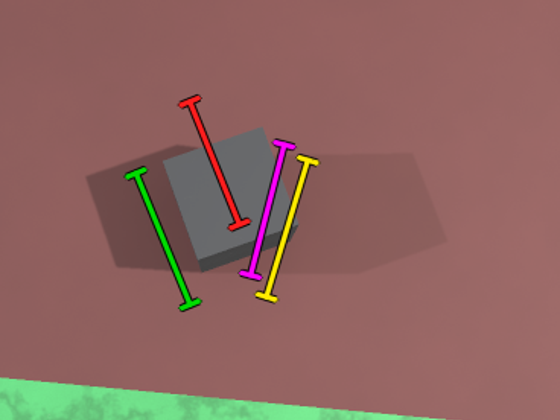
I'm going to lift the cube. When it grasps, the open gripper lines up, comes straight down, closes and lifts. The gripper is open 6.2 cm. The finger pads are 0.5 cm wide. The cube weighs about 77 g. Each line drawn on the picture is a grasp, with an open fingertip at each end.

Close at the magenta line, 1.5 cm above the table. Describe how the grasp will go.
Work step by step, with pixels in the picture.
Open fingertips: [250, 275] and [284, 144]
Way in: clear.
The fingers overlap it by 2.9 cm from their tips.
They meet a corner or a slope.
That's too steep for friction to hold.
Answer: It slips out as the fingers close.
